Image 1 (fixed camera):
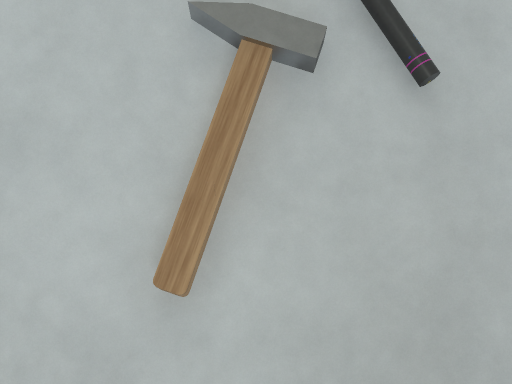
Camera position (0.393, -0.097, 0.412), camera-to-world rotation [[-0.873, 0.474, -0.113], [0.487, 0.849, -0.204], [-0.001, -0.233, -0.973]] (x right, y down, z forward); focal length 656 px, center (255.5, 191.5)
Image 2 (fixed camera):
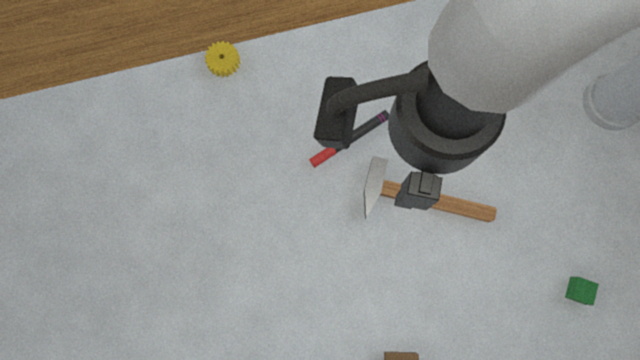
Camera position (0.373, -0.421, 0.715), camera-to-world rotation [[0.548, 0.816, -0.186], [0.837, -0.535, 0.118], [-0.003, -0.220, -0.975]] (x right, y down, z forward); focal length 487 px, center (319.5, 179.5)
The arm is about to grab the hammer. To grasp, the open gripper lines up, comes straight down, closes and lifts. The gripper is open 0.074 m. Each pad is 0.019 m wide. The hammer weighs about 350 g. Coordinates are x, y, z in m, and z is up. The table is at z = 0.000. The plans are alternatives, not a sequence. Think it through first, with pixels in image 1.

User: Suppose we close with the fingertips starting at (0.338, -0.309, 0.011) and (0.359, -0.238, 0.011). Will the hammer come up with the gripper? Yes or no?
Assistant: Open fingertips: (173, 23) and (195, 125)
Their height above the table: 0.011 m
Way in: a finger hits the hammer at (209, 126).
Answer: No

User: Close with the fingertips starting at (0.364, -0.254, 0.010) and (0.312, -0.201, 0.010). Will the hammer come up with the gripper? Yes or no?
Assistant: Open fingertips: (176, 109) and (286, 140)
Their height above the table: 0.010 m
Way in: clear.
The fingers overlap it by 0.007 m from their tips.
Width at the pads: 0.021 m
Once gripped, the pads press on it head-on.
Weight: about 350 g
Center of mass: (261, 47), 0.057 m horizontally from the middle of where it's gripped
The pads can hold that.
Answer: Yes
